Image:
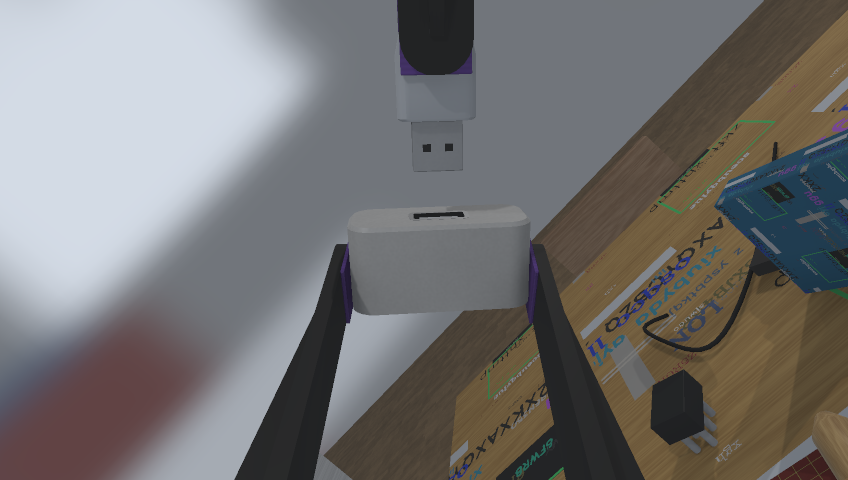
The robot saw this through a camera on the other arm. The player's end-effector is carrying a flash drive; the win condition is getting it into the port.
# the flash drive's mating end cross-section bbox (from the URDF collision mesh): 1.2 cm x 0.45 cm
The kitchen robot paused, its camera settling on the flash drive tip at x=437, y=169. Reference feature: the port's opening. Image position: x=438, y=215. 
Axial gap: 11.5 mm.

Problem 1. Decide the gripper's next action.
It's lined up and straight, so slide it straight in.
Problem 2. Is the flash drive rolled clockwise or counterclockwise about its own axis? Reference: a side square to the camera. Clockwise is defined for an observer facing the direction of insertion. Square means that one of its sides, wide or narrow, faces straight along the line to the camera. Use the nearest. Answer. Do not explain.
Counterclockwise
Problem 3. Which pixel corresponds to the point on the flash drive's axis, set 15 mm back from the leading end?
x=436, y=106
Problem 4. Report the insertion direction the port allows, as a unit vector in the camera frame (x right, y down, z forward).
[0.02, 0.95, 0.31]
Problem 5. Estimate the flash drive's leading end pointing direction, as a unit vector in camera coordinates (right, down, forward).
[0.02, 0.95, 0.31]
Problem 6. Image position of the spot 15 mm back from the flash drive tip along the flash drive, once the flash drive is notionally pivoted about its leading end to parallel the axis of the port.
x=436, y=106
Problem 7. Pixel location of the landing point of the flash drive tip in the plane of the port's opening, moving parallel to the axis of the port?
x=438, y=215
